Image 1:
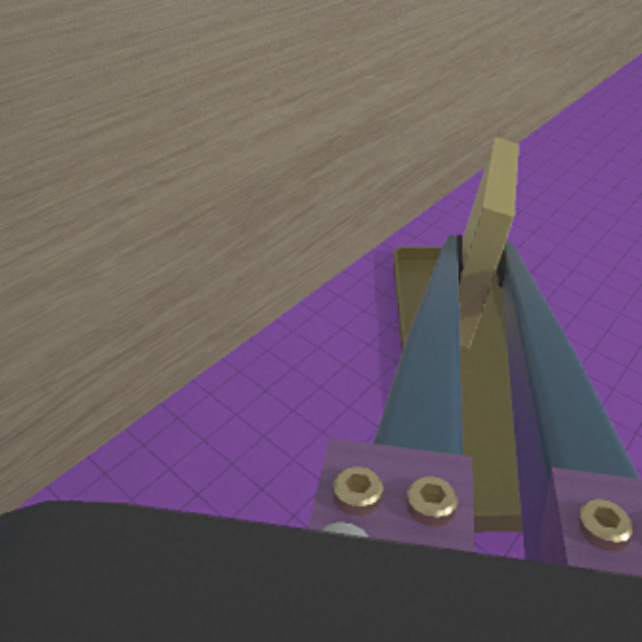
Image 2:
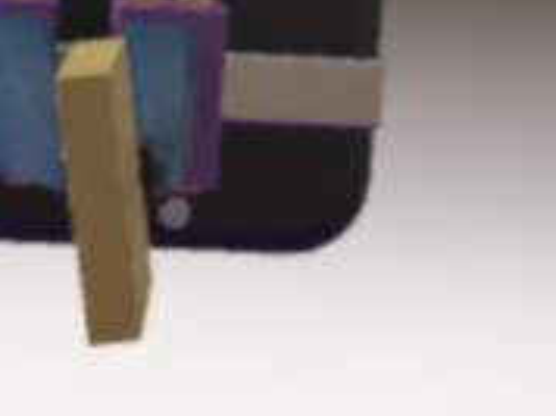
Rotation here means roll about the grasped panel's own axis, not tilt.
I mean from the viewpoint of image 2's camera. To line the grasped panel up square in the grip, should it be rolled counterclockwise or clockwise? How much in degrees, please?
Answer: Clockwise, 10 degrees

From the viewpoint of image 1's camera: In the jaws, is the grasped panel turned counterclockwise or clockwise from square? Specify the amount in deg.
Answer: Clockwise, 10 degrees

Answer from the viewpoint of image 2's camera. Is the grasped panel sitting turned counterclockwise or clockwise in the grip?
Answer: Counterclockwise
